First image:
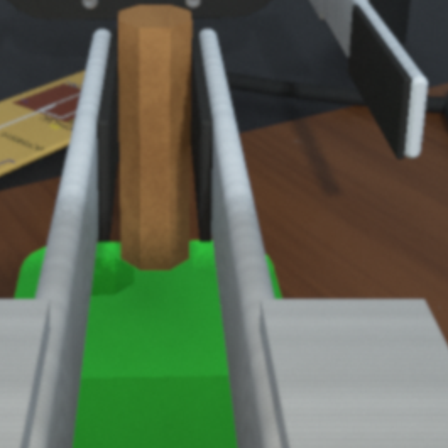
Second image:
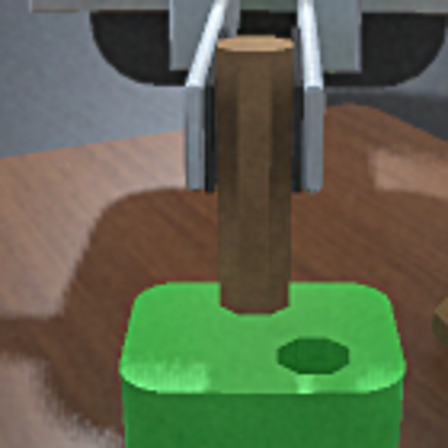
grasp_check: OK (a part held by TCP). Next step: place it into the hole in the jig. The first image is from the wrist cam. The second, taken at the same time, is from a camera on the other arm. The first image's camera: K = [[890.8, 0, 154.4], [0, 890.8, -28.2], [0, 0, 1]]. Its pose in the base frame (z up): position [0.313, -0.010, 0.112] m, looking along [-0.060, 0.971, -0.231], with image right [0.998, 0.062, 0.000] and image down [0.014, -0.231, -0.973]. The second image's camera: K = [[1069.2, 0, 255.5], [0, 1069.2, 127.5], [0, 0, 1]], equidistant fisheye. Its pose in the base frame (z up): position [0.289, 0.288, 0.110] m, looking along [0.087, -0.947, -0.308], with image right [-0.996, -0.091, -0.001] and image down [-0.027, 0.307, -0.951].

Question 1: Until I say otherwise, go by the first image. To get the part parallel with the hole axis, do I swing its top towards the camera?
No

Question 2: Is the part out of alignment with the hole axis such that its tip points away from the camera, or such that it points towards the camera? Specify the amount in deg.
Away, 2°

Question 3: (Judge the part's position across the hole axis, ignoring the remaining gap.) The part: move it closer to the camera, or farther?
Farther

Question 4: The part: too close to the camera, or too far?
Too close
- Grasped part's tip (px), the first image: (155, 250)
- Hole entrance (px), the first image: (100, 275)
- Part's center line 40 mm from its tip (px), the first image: (154, 34)
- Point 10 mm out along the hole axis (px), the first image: (99, 226)
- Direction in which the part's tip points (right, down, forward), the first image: [0.00, 0.96, 0.27]
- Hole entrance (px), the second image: (313, 355)
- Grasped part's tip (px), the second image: (254, 300)
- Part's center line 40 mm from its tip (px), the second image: (255, 64)
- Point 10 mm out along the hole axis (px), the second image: (315, 302)
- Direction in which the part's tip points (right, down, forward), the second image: [0.00, 0.96, 0.27]
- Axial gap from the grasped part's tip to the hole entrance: 7.9 mm
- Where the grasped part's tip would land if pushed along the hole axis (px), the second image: (254, 341)
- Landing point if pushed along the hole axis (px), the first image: (155, 291)
